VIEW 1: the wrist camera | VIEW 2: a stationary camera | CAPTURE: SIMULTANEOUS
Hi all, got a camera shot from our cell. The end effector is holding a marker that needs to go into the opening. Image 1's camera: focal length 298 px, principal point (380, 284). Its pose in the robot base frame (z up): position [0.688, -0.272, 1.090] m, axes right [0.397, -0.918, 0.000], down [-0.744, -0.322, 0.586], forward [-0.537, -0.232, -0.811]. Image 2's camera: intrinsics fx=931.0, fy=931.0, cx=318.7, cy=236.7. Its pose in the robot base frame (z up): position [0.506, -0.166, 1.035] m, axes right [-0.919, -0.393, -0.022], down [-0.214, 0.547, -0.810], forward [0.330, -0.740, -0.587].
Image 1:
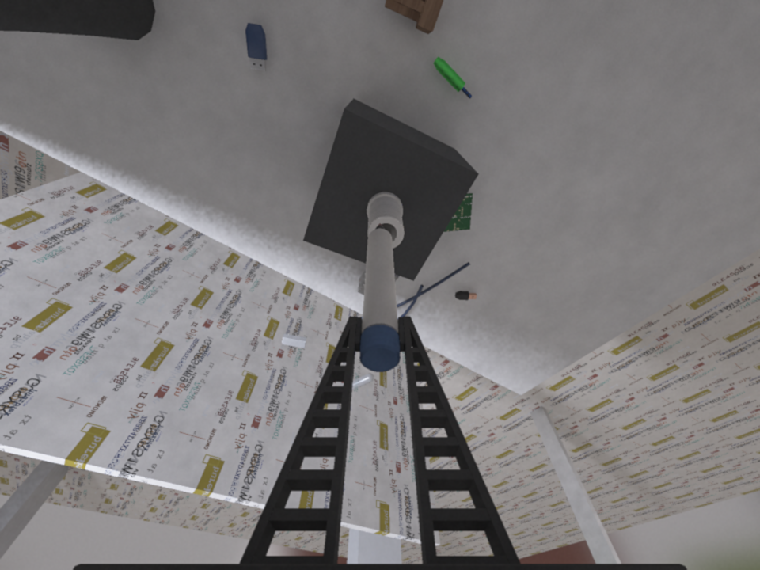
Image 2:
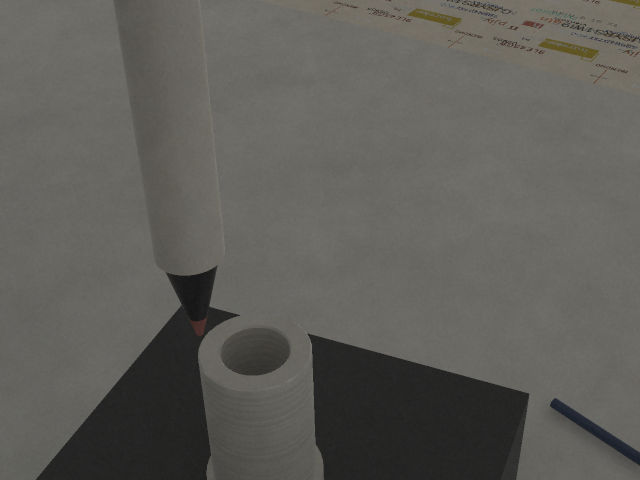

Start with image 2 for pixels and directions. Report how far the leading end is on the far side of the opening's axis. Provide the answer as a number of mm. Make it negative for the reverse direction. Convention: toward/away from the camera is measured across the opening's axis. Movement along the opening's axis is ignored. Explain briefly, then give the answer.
Image 2: leading end at (200, 333), opening at (255, 349)
Image 1: leading end at (379, 224), opening at (385, 233)
Let g be the gap along the axis, d the offset away from image 2's camera, and s the offset to the right in image 2
s ≈ -13.1 mm
In image 2 it looks 5.1 mm out along the axis: 0.74 g + 0.68 d + 0.03 s = 5.1
In image 1 it looks -4.0 mm across the axis (right is positive): 0.99 d + 0.1 s = -4.0
Solving: g = 9.9 mm, d = -2.7 mm
=> -2.7
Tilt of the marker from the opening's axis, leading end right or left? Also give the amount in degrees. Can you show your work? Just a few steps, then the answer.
Leading end at (200, 333)
50 mm back along its center line: (177, 157)
If it were straight, that would be at (177, 157)
The difference has a component of 0.0 px right
At about 4.75 px/mm, that's 0.0 / 4.75 = 0.0 mm
Its rear end leans asin(0.0 / 50) = 0° that way
=> 0 degrees
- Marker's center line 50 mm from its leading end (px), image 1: (379, 259)
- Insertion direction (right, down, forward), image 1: [0.00, -0.59, 0.81]
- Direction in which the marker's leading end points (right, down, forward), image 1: [0.00, -0.59, 0.81]
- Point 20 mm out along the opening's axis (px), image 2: (249, 288)
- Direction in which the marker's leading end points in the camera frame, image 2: [0.02, 0.81, 0.59]
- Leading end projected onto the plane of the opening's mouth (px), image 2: (203, 363)
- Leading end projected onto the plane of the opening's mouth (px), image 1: (379, 218)
